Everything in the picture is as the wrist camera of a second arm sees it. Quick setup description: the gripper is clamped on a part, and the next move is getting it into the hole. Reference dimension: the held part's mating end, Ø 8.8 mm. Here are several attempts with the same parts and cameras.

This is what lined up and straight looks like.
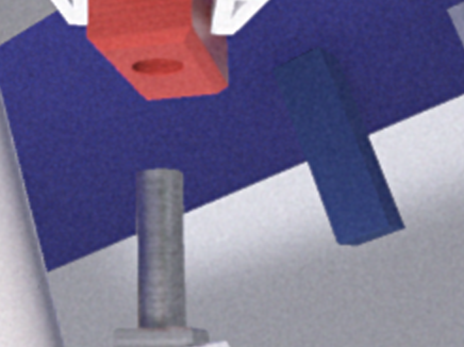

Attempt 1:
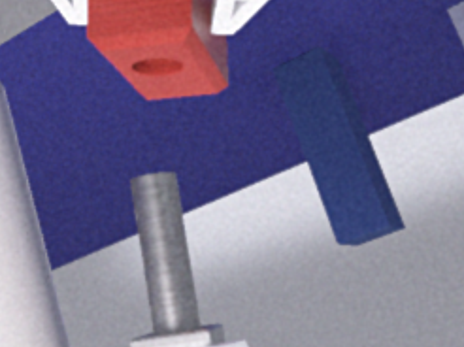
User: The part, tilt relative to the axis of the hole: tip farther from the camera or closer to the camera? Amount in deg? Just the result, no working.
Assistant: 4° closer
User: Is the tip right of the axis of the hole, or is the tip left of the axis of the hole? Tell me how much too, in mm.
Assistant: 1 mm left
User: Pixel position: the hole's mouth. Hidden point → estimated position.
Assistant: (157, 67)
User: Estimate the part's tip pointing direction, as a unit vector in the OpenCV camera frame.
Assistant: [-0.15, -0.97, 0.19]

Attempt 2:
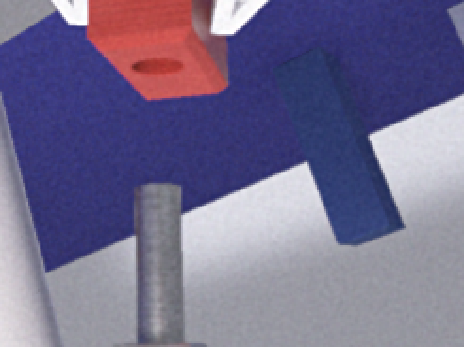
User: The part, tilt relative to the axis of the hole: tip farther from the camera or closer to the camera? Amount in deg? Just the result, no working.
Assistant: 1° closer
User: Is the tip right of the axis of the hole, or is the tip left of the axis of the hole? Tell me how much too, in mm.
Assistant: 0 mm
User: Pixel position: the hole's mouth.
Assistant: (157, 67)
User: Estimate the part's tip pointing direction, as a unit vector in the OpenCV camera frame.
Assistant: [-0.01, -0.97, 0.23]

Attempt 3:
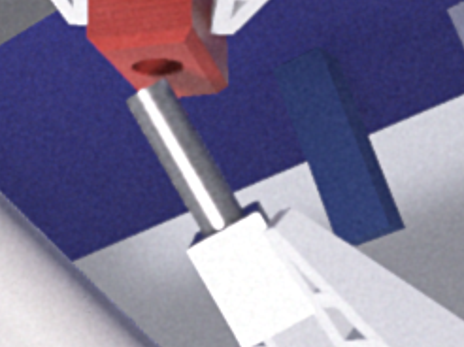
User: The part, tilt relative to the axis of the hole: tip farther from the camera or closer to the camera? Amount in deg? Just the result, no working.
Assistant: 14° closer
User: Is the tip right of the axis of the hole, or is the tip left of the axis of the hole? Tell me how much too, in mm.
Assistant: 2 mm left
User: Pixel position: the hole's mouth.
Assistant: (157, 67)
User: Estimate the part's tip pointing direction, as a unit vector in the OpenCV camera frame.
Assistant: [-0.50, -0.87, 0.02]

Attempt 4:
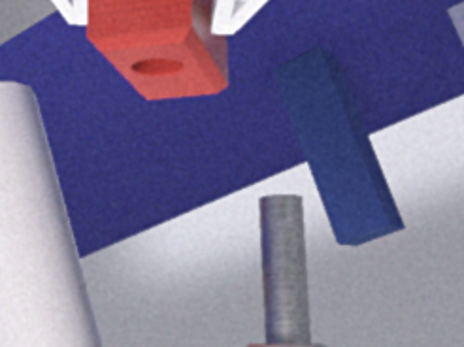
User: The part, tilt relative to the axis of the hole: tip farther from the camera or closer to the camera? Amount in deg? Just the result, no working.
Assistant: 0°
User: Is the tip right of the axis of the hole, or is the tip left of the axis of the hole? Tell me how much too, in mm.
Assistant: 23 mm right
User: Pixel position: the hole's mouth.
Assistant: (157, 67)
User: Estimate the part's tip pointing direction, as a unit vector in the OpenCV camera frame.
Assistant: [0.00, -0.97, 0.25]

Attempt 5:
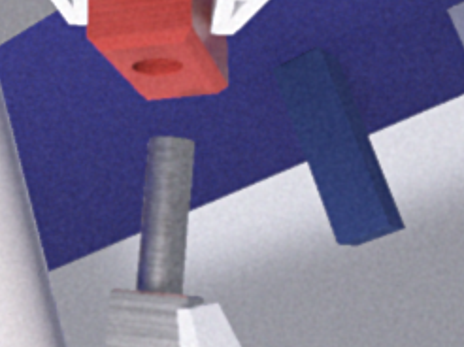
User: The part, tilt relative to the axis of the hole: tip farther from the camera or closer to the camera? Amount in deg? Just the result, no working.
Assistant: 4° closer
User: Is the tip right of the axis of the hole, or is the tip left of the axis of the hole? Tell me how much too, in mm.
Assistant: 2 mm right
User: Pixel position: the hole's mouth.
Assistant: (157, 67)
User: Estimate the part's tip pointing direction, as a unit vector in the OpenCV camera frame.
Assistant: [0.09, -0.98, 0.18]

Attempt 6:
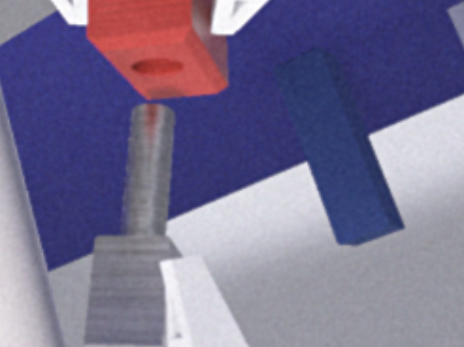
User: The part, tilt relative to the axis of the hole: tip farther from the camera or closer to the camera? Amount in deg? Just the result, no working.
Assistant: 11° farther
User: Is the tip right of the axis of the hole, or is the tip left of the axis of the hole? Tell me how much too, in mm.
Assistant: 1 mm left
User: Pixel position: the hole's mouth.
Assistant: (157, 67)
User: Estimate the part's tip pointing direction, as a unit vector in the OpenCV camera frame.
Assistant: [0.09, -0.90, 0.43]

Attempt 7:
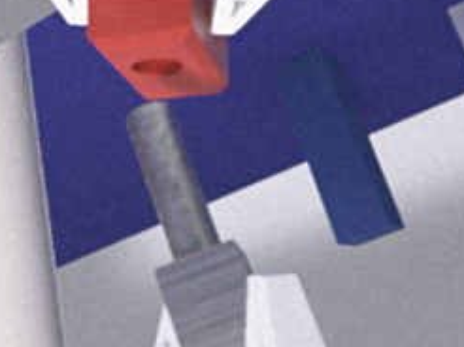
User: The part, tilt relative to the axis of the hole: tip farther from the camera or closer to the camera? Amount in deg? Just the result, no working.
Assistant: 7° farther
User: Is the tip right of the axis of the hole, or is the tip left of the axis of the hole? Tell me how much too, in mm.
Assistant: 2 mm left
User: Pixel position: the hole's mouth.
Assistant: (157, 67)
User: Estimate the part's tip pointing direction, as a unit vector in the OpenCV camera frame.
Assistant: [-0.30, -0.88, 0.36]
